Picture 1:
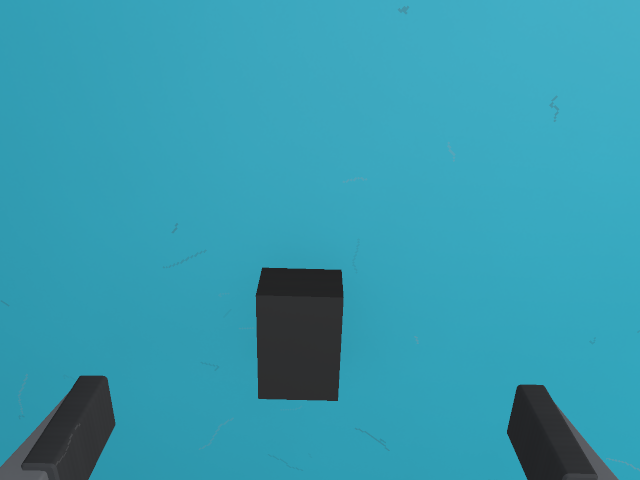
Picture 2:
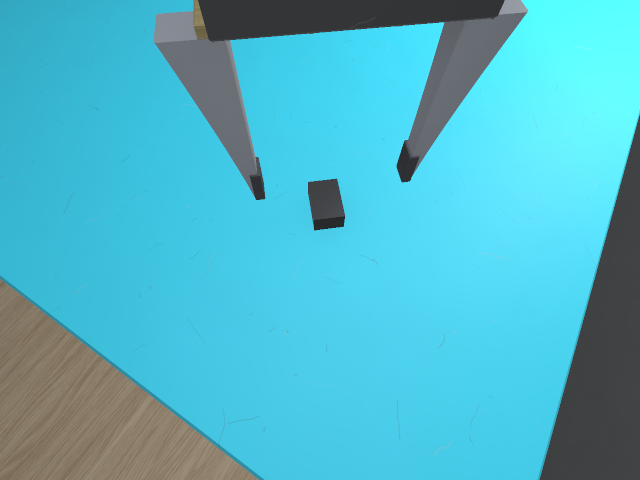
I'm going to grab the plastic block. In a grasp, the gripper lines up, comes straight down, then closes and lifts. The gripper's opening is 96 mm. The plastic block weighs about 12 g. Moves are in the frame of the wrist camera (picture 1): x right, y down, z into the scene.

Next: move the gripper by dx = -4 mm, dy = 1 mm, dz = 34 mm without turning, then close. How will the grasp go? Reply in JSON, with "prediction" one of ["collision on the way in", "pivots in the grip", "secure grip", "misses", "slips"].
{"prediction": "secure grip"}

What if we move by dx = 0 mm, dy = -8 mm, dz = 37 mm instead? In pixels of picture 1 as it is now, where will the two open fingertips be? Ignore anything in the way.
(159, 339) and (467, 346)

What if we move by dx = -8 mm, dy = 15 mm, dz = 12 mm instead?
(100, 442) and (465, 449)

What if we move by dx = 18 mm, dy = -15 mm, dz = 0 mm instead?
(185, 336) and (584, 345)
